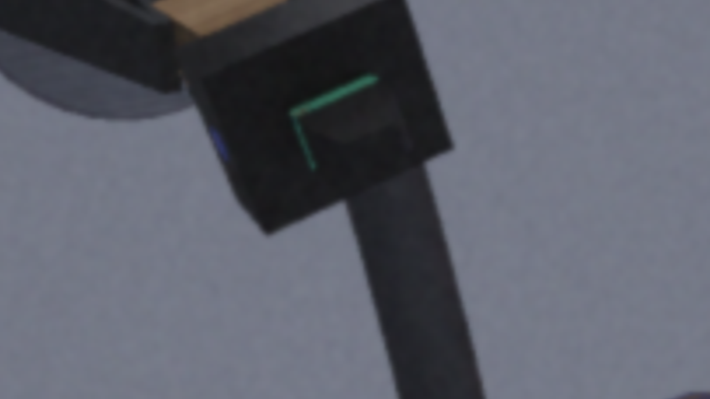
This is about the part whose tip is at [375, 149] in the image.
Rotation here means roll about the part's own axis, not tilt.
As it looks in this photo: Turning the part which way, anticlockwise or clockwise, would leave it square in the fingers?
Clockwise
